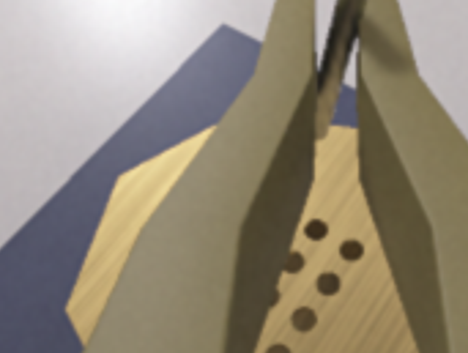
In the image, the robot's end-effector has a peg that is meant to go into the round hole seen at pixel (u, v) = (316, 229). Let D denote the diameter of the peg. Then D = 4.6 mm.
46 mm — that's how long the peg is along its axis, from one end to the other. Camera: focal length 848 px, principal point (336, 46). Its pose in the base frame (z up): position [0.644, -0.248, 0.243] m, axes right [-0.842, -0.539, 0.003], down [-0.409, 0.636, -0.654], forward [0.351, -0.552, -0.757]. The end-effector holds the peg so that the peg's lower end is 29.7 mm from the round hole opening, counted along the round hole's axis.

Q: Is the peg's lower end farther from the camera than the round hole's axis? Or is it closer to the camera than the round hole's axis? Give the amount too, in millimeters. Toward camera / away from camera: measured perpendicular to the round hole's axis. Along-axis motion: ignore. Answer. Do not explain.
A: farther, 4 mm
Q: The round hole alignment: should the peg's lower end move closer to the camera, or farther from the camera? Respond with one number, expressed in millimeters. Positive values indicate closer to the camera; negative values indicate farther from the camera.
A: 4
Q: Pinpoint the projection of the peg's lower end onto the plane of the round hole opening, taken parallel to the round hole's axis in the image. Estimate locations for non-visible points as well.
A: (317, 212)
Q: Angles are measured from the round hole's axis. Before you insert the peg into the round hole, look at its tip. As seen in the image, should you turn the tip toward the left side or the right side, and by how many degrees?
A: The right side, 9 degrees
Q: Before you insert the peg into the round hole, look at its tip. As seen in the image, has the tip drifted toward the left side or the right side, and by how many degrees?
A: The left side, 9 degrees
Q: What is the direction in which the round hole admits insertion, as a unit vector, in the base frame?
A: [0.00, 0.00, -1.00]
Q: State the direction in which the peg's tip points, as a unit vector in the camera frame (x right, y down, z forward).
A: [-0.16, 0.60, 0.78]
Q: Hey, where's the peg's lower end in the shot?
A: (315, 132)
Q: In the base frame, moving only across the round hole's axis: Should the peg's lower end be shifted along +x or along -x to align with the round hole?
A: -x
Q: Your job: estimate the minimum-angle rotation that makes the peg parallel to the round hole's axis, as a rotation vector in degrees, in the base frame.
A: [-2, 10, 0]
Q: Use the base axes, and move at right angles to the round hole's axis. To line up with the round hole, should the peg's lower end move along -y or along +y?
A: +y
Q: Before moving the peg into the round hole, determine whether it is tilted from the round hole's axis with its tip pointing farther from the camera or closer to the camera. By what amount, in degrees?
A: farther, 4°
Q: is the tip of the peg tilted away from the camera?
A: yes
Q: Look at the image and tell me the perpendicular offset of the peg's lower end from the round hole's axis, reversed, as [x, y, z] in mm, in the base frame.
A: [-1.9, 3.5, 0.0]
